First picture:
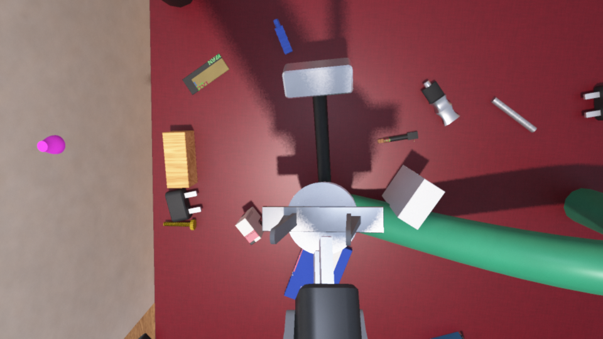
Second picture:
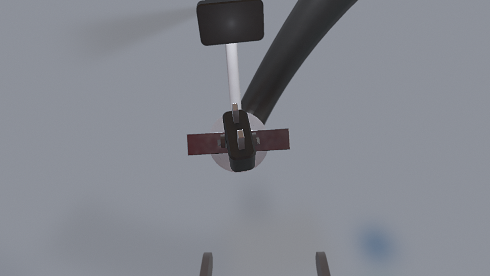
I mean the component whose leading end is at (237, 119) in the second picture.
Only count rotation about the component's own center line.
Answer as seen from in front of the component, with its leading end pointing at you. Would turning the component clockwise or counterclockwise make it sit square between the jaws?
Clockwise
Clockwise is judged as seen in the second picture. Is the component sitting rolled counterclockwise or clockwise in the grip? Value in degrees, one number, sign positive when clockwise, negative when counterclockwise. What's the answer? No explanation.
-7
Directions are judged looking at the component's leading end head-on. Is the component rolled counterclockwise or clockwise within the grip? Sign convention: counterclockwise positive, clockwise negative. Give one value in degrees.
7
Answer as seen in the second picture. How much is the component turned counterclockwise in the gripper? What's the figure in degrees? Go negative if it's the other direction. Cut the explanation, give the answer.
7
